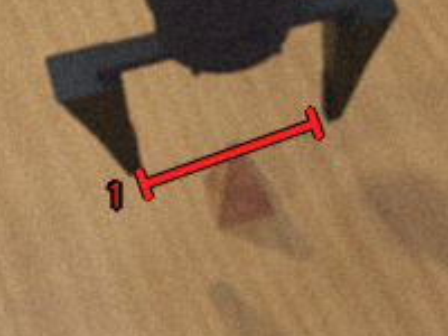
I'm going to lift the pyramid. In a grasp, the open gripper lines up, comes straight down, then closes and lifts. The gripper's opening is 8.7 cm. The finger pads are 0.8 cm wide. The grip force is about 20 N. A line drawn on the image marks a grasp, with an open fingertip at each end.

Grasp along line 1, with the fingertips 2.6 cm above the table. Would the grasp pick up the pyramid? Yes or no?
Yes
